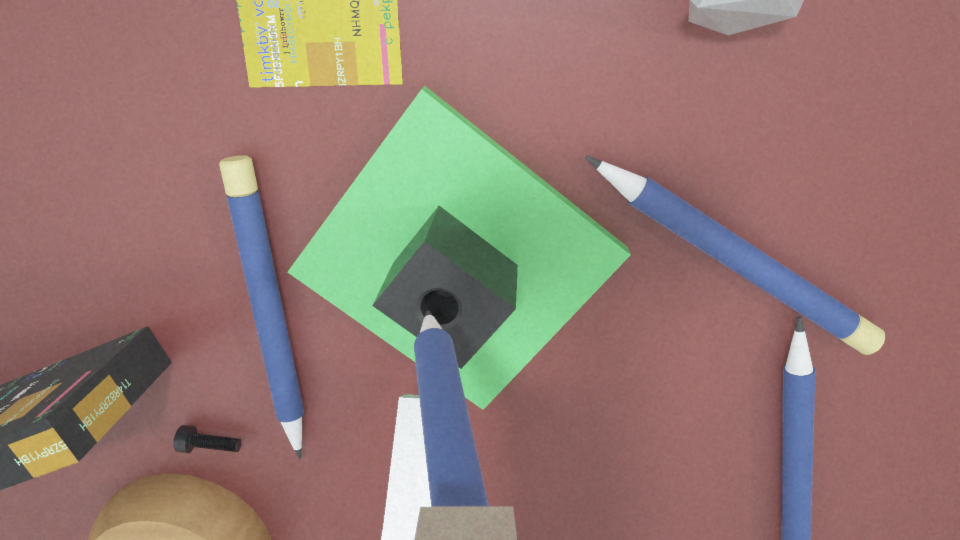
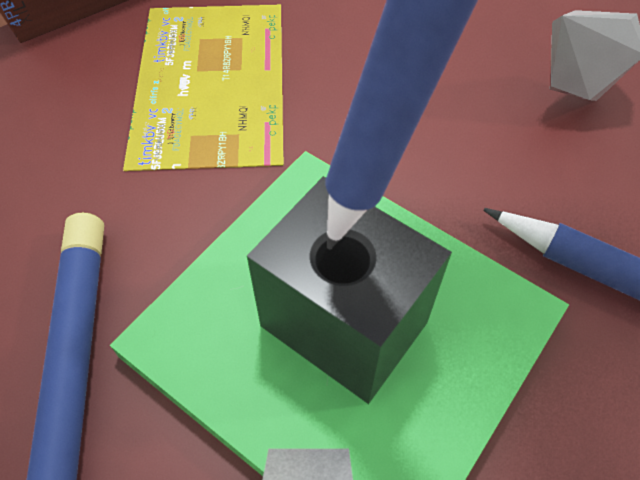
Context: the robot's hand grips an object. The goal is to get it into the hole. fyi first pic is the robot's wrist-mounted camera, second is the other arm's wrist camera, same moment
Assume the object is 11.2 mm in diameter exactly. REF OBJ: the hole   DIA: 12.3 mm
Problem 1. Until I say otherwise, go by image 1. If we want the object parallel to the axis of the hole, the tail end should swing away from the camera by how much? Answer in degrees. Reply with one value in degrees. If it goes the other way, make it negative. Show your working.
Leading end at (428, 312)
50 mm back along its center line: (442, 399)
If it were straight, that would be at (400, 400)
The difference has a component of 9.8 px closer to the camera
At about 3.42 px/mm, that's 9.8 / 3.42 = 2.9 mm
Its tail end leans asin(2.9 / 50) = 3° that way, so its leading end points farther from the camera
Answer: 3

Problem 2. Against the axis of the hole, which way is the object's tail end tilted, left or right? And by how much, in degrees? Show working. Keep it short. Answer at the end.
Leading end at (428, 312)
50 mm back along its center line: (442, 399)
If it were straight, that would be at (400, 400)
The difference has a component of 39.4 px right
At about 4.04 px/mm, that's 39.4 / 4.04 = 9.8 mm
Its tail end leans asin(9.8 / 50) = 11° that way, so its leading end points left
Answer: 11° right
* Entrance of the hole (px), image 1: (438, 309)
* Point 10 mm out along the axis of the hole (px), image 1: (435, 323)
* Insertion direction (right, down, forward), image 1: [0.07, -0.38, 0.92]
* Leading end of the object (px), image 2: (329, 247)
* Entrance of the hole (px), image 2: (342, 256)
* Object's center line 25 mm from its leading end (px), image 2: (358, 176)
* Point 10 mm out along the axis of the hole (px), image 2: (344, 231)
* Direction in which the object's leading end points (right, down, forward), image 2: [-0.20, 0.53, 0.82]
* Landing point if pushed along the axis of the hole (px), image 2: (329, 254)
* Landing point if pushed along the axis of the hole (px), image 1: (429, 307)
